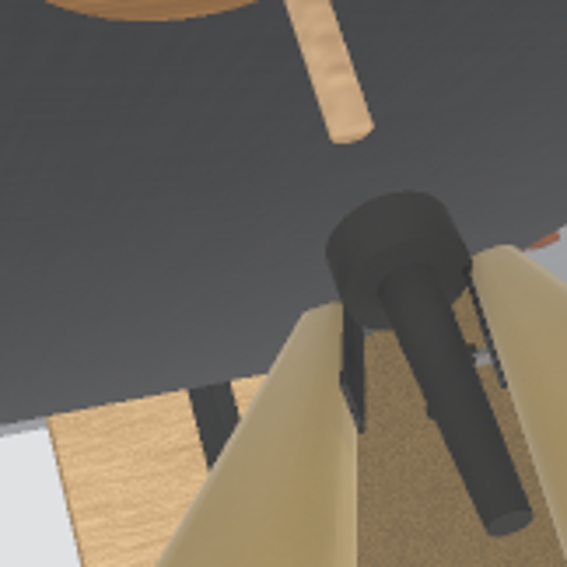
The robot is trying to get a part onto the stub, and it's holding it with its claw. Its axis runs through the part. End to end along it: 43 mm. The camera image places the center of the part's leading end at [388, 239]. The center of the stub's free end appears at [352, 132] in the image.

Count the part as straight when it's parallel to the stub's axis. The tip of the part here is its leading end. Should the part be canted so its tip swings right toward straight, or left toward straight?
Right

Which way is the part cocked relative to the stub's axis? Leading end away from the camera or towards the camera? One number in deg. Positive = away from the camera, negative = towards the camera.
22

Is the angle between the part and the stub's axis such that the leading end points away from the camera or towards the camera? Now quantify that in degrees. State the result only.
away, 22°
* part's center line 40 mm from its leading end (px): [499, 497]
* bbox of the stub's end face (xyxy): [331, 120, 373, 143]
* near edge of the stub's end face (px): [349, 123]
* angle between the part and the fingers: 35°
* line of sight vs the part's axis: 50°
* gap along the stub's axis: 17 mm
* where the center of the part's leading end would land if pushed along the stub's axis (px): [349, 125]
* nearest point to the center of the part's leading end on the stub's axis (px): [390, 244]
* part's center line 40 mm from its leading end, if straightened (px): [489, 533]
